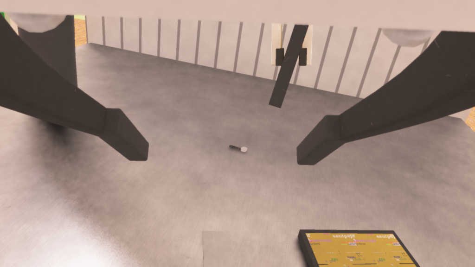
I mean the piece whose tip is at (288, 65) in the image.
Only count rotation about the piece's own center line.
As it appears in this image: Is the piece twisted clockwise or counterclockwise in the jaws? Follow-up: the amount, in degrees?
clockwise, 17°
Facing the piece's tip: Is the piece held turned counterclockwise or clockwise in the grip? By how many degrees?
clockwise, 17°
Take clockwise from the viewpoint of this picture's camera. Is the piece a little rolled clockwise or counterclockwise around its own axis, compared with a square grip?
clockwise
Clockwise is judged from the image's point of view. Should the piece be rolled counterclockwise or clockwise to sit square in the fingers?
counterclockwise
